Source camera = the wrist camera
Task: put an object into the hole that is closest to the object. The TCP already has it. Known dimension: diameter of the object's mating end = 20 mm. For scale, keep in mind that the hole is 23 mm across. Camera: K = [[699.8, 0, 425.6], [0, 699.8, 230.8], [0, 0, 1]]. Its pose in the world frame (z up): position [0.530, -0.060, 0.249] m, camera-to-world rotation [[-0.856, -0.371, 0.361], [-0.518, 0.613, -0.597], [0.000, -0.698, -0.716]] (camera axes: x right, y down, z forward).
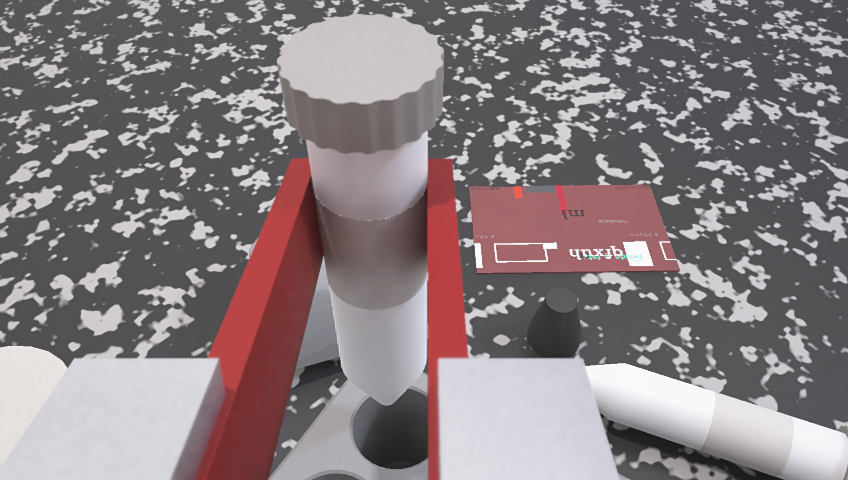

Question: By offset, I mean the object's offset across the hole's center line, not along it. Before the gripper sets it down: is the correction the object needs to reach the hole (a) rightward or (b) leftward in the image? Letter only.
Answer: a
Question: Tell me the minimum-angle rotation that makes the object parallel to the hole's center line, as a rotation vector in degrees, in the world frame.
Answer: [0, 0, 0]
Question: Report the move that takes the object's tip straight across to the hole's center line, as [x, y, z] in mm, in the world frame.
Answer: [-3.5, 1.2, 0.0]
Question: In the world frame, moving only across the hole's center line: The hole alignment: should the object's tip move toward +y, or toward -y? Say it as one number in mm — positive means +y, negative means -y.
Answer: 1
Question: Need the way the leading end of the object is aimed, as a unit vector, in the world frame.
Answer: [0.00, 0.00, -1.00]
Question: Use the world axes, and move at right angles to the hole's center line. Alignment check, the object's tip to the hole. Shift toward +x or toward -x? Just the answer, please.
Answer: -x
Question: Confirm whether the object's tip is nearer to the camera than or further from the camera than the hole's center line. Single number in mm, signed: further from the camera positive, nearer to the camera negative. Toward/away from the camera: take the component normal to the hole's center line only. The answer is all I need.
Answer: 3
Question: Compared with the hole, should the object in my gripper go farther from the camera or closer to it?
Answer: It should go closer to the camera.
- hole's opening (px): (397, 425)
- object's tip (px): (386, 396)
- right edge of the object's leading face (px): (396, 395)
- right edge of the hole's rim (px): (441, 421)
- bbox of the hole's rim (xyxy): [352, 386, 441, 467]
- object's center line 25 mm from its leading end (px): (382, 337)
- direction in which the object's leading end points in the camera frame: [0.00, 0.70, 0.72]
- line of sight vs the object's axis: 31°
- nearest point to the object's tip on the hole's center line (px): (396, 406)
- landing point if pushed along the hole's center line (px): (388, 415)
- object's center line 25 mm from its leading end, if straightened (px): (382, 337)
